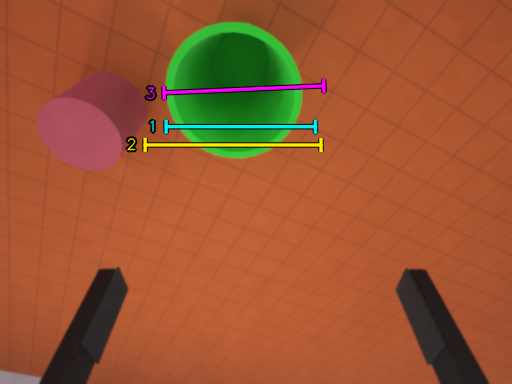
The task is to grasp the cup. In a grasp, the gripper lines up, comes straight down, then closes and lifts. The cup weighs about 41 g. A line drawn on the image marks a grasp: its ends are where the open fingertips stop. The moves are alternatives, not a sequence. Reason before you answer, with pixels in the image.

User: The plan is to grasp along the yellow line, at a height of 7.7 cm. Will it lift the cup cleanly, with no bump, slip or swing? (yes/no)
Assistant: Open fingertips: (145, 144) and (321, 145)
Way in: clear.
Between the pads: nothing. They close 0.4 cm short of it.
Answer: no

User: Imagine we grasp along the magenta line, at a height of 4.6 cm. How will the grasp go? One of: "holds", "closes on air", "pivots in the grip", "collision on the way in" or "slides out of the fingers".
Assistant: Open fingertips: (164, 92) and (323, 85)
Way in: clear.
The fingers overlap it by 2.7 cm from their tips.
Width at the pads: 6.0 cm
Once gripped, the pads press on it about 5° from head-on.
Weight: about 41 g
Center of mass: (238, 75), 0.4 cm horizontally from the middle of where it's gripped
The pads can hold that.
Answer: holds
